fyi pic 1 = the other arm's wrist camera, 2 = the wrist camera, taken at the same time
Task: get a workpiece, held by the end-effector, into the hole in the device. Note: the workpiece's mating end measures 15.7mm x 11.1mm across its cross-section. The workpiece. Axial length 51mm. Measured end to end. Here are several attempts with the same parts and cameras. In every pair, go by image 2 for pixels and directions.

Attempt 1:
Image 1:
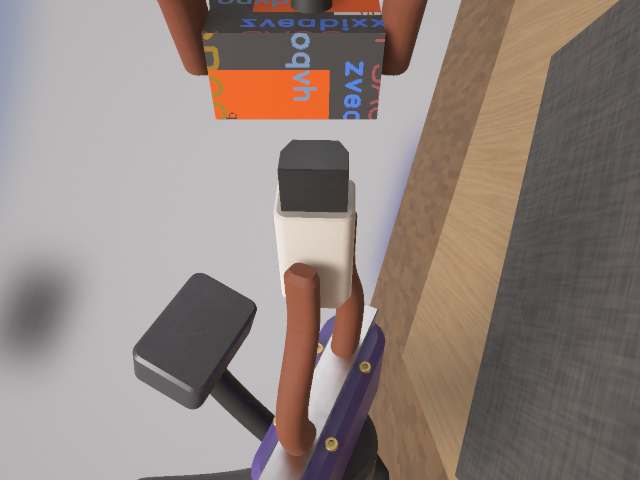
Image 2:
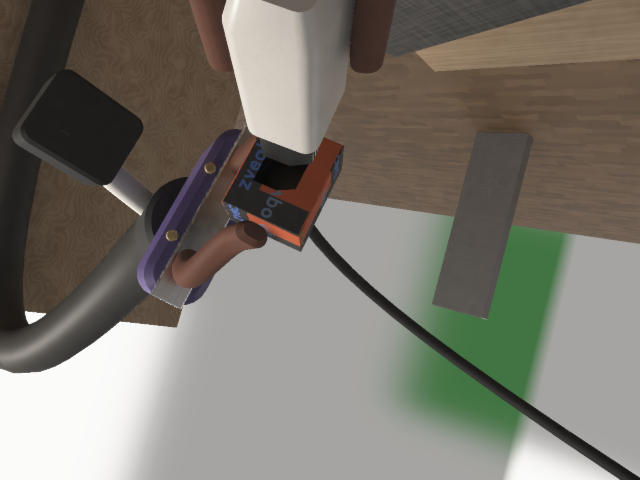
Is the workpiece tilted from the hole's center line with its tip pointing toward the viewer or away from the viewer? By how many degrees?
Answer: toward, 1°
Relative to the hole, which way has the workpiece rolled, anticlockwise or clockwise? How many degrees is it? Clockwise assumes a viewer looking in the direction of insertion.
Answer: anticlockwise, 3°
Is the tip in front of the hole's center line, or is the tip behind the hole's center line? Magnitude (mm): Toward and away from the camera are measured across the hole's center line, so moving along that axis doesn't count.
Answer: in front, 2.1 mm
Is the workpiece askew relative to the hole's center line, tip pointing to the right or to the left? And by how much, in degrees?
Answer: left, 1°
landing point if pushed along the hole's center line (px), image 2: (301, 168)
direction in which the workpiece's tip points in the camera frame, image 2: [-0.01, 0.28, 0.96]

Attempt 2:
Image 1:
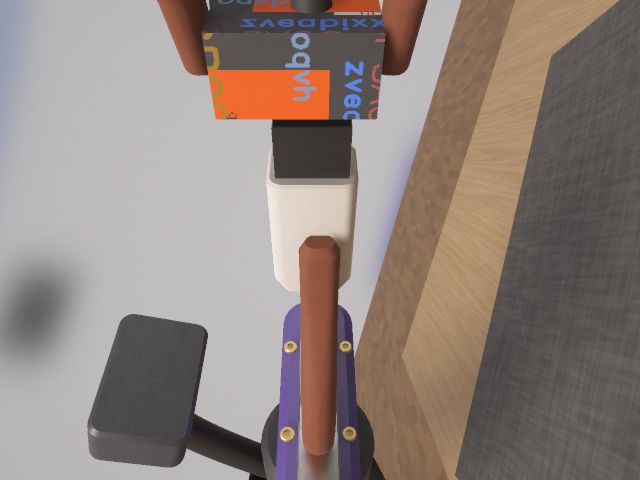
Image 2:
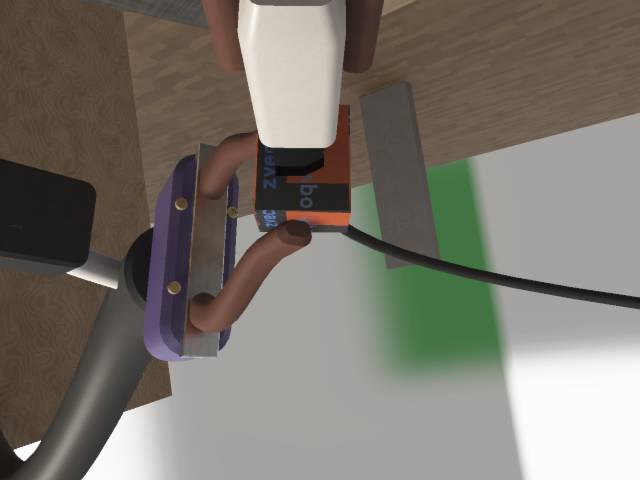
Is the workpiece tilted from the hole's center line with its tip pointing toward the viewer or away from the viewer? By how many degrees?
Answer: 0°
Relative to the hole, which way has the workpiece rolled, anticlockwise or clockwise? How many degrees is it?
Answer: 0°
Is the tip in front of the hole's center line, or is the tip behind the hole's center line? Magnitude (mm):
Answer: 0.0 mm
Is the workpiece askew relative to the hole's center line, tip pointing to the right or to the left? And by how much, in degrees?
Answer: 0°
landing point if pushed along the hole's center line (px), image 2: (300, 145)
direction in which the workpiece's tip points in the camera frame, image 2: [-0.01, 0.28, 0.96]

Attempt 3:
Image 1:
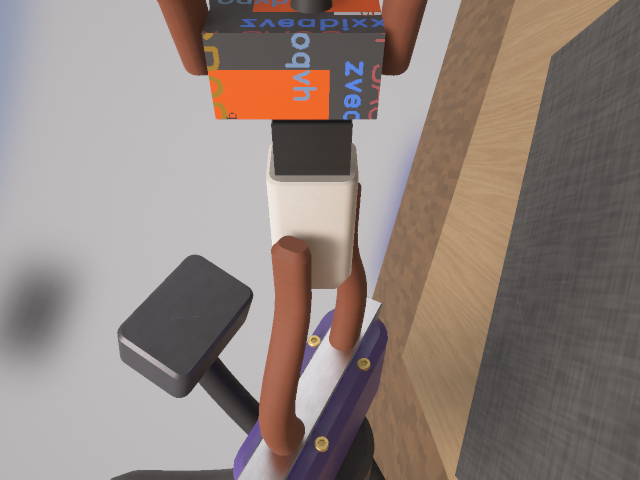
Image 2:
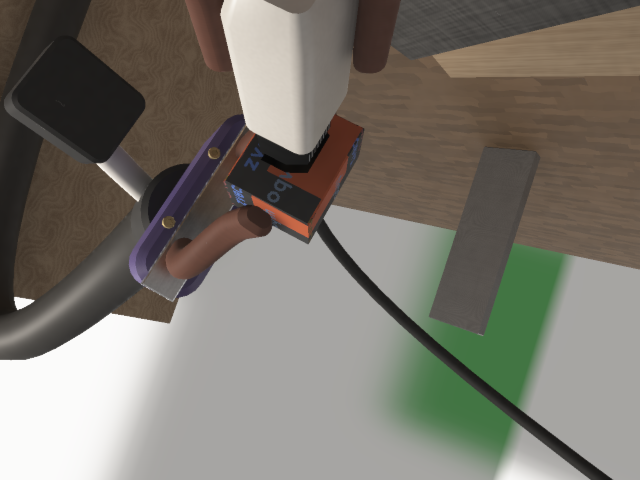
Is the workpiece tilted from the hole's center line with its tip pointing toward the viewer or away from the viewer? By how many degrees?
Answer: 0°
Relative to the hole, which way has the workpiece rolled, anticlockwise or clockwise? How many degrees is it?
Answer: 0°
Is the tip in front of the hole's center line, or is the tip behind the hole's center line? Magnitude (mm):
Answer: in front, 0.1 mm
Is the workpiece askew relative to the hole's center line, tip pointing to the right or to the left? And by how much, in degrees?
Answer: 0°
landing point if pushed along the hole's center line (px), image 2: (298, 143)
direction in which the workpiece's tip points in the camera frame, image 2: [-0.01, 0.28, 0.96]

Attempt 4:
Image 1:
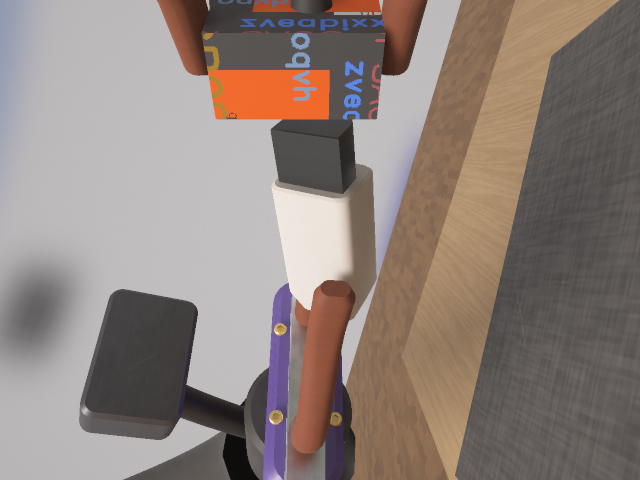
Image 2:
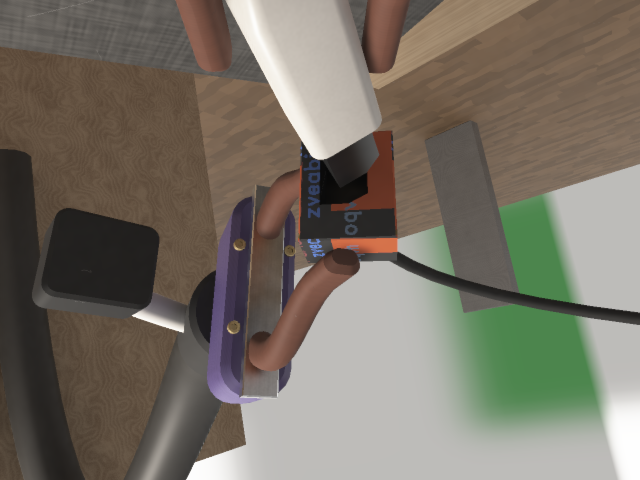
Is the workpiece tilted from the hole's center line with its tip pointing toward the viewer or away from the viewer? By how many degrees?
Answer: toward, 7°
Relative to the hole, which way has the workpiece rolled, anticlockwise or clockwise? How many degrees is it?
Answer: anticlockwise, 28°
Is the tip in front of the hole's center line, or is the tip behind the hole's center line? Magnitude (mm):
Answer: behind, 0.6 mm
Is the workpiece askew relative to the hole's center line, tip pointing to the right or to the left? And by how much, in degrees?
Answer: right, 8°
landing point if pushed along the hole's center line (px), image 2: (349, 170)
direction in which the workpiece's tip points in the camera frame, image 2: [0.29, 0.44, 0.85]
